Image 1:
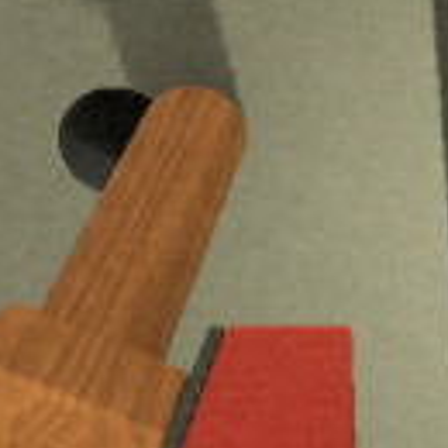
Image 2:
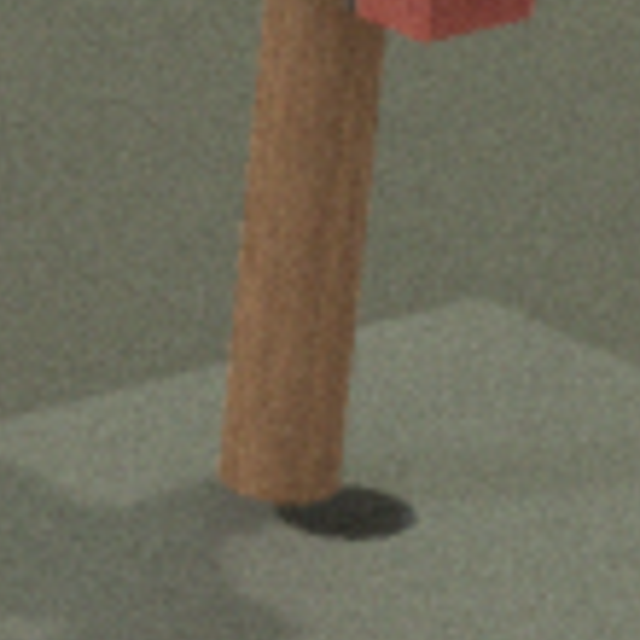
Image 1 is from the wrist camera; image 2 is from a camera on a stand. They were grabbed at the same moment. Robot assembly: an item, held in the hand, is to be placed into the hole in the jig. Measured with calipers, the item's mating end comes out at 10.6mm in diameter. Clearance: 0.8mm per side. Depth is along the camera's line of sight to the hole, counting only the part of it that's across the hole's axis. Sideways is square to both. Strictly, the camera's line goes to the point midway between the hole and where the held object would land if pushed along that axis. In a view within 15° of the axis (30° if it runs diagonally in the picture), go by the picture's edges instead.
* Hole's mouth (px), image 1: (118,142)
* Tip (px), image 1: (194,133)
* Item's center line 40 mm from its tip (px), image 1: (92,357)
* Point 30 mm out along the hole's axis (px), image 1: (31,285)
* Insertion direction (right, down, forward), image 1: [0.00, -0.33, 0.94]
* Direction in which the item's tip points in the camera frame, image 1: [0.01, -0.37, 0.93]
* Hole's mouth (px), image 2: (345,512)
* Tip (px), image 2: (278,480)
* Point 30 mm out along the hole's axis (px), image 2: (366,184)
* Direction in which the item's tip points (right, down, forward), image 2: [-0.08, 0.94, 0.32]
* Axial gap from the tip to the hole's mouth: 0.4 mm
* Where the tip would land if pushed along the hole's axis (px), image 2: (278,484)
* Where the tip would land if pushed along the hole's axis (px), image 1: (195,132)
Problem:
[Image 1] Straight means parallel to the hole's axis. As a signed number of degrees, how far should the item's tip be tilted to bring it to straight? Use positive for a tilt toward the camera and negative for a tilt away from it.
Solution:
-2°
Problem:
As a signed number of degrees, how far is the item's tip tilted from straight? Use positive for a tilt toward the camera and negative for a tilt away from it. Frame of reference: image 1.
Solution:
+2°
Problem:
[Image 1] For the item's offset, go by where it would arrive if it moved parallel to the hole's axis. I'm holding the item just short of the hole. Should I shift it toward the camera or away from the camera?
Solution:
I should shift it away from the camera.
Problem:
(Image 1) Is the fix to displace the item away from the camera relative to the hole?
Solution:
Yes
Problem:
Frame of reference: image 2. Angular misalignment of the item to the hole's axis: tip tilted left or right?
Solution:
Left
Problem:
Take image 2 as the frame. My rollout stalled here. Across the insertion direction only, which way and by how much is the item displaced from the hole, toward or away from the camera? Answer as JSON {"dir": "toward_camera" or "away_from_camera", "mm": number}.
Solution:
{"dir": "away_from_camera", "mm": 5.4}
